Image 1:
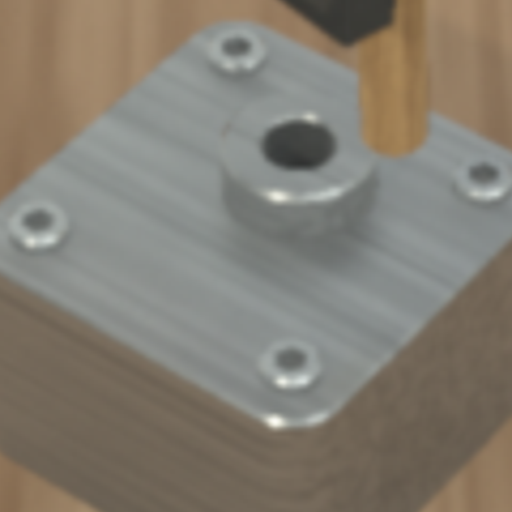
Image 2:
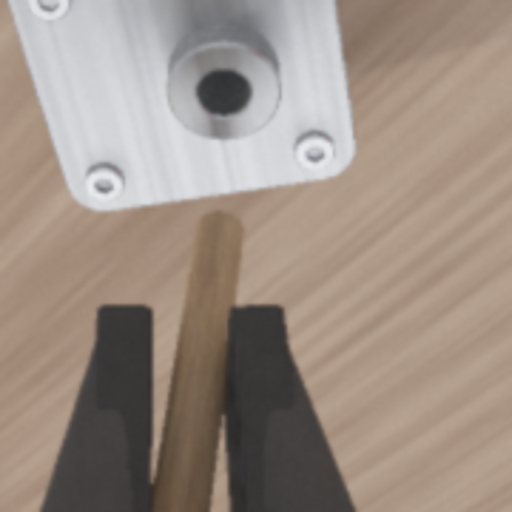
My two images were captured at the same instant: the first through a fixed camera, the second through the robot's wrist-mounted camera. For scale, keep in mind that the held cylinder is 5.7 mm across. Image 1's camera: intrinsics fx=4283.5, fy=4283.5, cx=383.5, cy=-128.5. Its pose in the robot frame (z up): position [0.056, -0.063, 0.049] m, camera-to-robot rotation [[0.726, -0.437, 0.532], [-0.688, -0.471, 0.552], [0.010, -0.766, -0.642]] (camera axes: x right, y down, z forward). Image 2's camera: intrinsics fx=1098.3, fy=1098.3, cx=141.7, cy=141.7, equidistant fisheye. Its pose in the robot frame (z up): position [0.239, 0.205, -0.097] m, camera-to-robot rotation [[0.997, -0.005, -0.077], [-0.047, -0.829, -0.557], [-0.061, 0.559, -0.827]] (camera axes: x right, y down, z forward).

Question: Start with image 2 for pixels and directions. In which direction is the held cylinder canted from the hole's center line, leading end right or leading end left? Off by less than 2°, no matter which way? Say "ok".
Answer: Right
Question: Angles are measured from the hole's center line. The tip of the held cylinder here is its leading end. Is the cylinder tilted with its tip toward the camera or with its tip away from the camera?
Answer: It's tilted 3.2° with its tip toward the camera.
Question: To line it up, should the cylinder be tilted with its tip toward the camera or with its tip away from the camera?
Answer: Tilt it 3.2° with its tip away from the camera.
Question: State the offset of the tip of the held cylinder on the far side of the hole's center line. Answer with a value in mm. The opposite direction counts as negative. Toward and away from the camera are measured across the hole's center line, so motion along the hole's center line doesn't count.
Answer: 12.4
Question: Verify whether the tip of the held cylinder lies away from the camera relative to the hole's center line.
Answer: Yes
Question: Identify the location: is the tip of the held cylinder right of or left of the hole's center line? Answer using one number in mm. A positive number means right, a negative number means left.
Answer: -0.4
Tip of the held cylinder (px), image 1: (394, 130)
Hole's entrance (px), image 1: (299, 142)
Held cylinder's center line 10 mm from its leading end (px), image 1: (392, 51)
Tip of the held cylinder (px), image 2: (220, 229)
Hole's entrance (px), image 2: (223, 94)
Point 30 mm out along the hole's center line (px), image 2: (223, 255)
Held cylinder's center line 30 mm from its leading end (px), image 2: (191, 429)
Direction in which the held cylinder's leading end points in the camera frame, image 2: [0.14, -0.60, 0.79]
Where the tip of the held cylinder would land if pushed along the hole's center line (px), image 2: (220, 178)
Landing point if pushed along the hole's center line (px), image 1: (393, 219)
